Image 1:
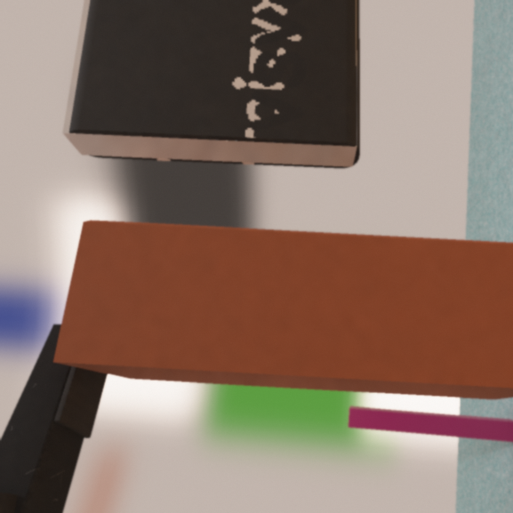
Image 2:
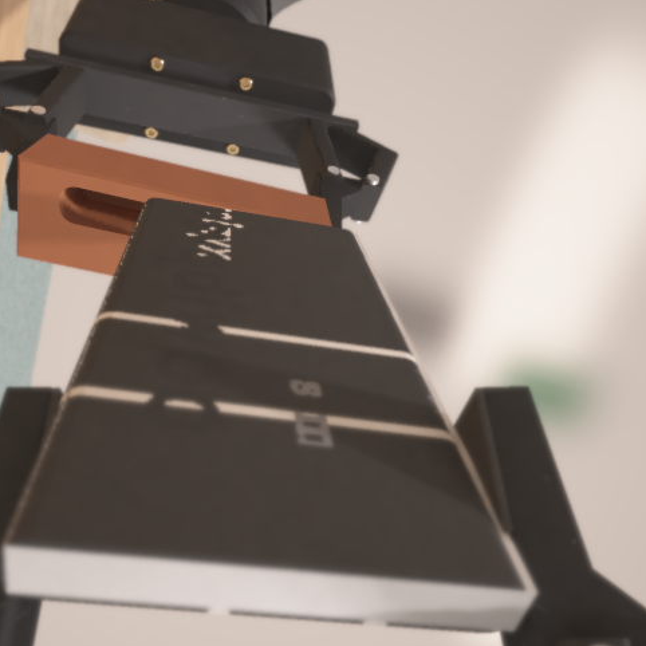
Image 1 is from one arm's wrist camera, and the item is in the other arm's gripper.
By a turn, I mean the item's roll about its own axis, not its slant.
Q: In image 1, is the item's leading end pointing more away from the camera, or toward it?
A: Toward
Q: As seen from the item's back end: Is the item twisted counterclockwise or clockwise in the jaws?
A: Clockwise
